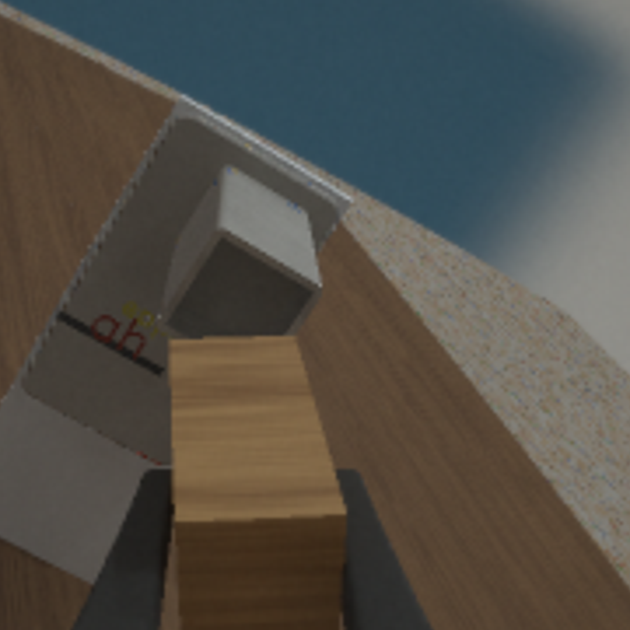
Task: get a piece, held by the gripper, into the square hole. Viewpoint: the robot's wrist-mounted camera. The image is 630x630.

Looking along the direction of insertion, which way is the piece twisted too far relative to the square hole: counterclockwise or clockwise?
counterclockwise
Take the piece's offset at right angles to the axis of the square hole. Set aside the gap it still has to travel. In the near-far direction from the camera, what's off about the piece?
It's too far from the camera.
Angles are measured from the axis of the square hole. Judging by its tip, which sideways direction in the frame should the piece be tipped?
Right
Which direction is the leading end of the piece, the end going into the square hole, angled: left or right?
left
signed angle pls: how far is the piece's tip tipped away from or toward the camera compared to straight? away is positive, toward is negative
-2.3°
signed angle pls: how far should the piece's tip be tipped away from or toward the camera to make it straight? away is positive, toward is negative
+2.3°
